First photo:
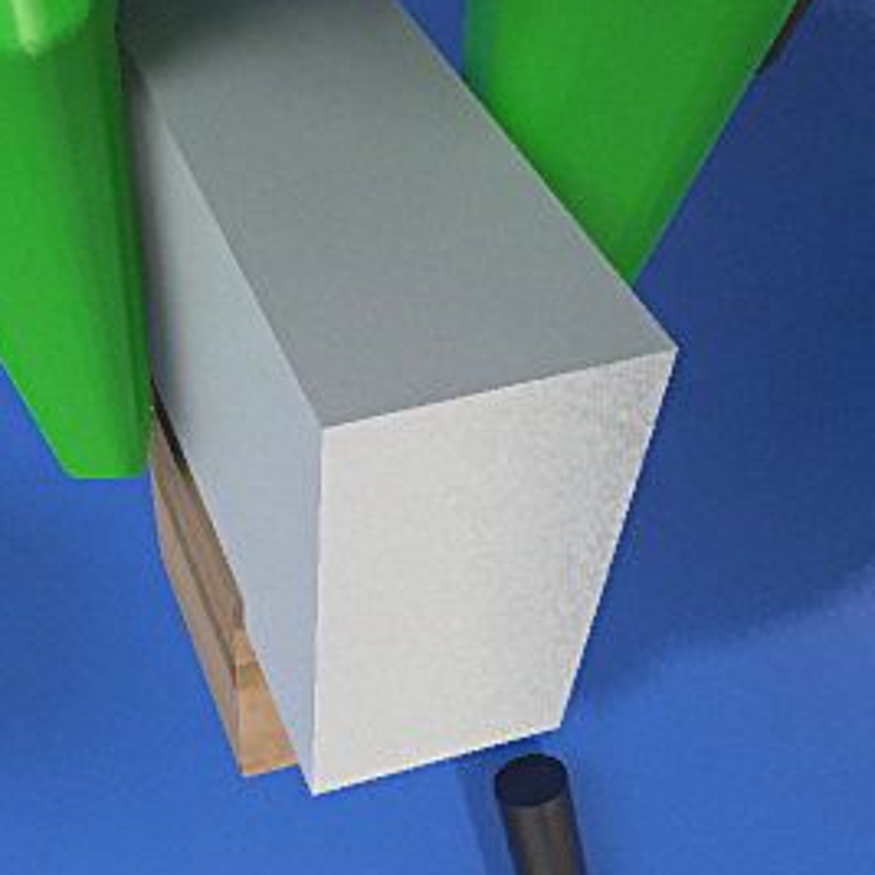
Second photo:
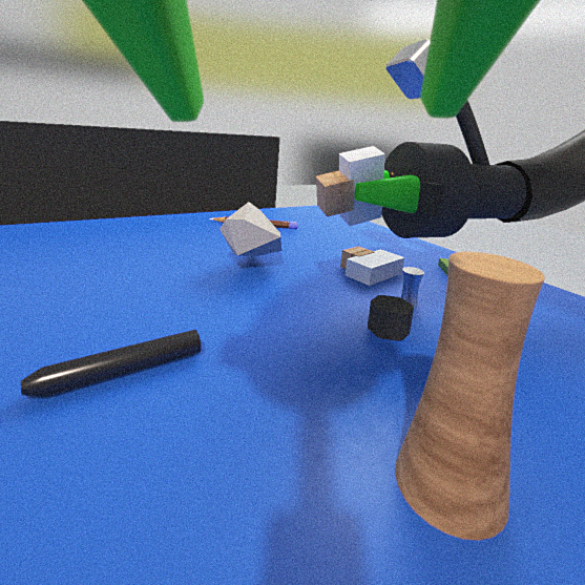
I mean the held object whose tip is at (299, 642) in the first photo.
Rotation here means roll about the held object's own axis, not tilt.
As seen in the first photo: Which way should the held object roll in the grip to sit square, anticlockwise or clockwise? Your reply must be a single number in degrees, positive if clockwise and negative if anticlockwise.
+17
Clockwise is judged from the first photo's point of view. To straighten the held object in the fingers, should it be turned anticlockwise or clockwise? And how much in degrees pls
17° clockwise
